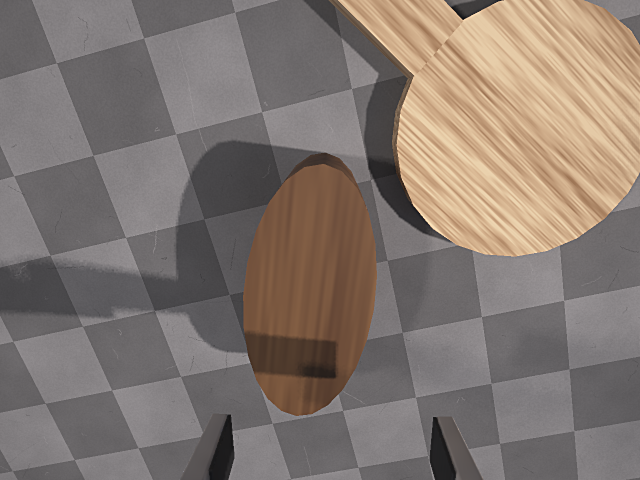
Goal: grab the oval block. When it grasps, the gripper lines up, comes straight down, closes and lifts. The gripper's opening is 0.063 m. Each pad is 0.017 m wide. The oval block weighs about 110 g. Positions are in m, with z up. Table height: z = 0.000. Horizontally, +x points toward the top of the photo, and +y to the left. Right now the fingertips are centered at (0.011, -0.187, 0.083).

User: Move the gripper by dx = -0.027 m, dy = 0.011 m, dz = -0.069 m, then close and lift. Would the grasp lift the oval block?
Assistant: No.
